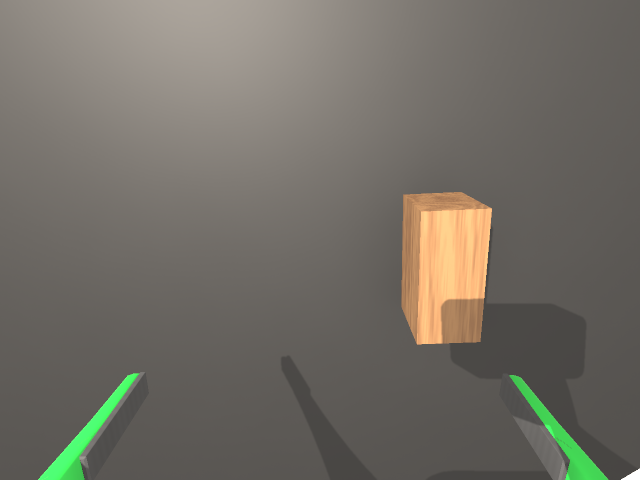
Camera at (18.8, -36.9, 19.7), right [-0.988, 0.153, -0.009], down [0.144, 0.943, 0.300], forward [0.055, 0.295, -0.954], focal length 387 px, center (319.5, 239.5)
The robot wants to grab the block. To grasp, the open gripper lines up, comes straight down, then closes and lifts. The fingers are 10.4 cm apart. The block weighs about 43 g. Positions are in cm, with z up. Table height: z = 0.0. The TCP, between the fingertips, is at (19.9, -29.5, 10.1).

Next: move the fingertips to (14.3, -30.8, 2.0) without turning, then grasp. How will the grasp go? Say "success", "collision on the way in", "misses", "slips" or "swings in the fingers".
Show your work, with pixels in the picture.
Open fingertips: (327, 235) and (545, 235)
Their height above the table: 2.0 cm
Way in: clear.
The fingers overlap it by 1.9 cm from their tips.
Width at the pads: 2.9 cm
Once gripped, the pads press on it head-on.
Weight: about 43 g
Center of mass: (439, 264), 1.5 cm horizontally from the middle of where it's gripped
The pads can hold that.
Answer: success

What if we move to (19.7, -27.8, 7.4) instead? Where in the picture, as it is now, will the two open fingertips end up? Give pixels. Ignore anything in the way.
(197, 371) and (474, 372)

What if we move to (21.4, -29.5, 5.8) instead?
(157, 317) and (416, 318)

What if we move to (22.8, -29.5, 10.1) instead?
(55, 394) and (402, 395)
